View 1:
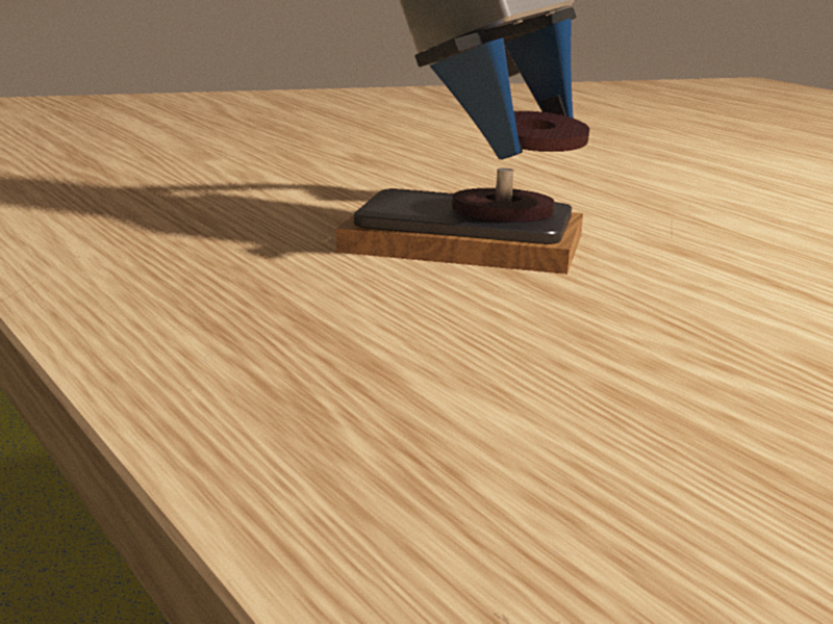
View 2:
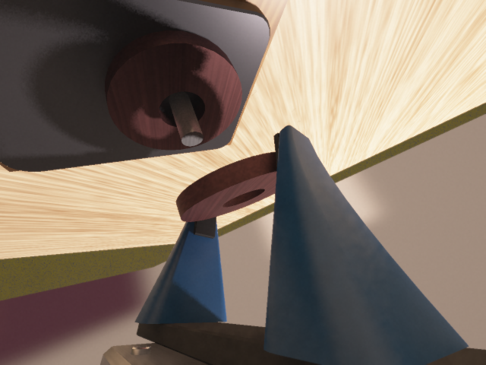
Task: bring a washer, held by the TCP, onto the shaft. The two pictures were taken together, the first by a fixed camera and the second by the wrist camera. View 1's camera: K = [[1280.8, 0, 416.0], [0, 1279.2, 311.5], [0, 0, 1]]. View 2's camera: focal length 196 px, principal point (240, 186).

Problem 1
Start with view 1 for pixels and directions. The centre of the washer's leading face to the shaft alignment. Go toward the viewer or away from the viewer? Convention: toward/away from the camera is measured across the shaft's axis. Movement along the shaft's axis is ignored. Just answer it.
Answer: Away
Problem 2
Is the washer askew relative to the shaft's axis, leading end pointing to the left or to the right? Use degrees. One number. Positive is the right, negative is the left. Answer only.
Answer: -2
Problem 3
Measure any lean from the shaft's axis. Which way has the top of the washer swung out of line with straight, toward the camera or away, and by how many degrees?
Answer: Toward the camera, 6°
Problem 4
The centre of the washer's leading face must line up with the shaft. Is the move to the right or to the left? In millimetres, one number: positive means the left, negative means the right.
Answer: 13.6
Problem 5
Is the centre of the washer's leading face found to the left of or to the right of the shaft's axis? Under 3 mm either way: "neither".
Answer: Right
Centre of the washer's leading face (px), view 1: (535, 137)
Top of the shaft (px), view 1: (505, 169)
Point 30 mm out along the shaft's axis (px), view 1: (509, 109)
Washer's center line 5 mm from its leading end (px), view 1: (536, 127)
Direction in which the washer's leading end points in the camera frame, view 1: [-0.07, 0.92, 0.39]
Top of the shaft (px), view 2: (192, 139)
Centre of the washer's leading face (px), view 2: (238, 184)
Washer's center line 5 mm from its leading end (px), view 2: (242, 195)
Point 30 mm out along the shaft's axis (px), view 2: (217, 211)
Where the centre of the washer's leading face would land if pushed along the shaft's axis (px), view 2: (223, 148)
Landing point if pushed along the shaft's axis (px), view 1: (532, 174)
